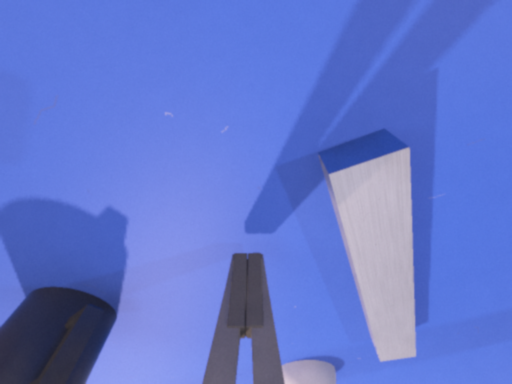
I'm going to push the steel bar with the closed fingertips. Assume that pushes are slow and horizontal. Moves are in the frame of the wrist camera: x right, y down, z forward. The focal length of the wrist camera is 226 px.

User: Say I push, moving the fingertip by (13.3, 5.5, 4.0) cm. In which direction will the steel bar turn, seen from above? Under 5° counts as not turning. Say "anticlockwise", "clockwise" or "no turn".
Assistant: anticlockwise
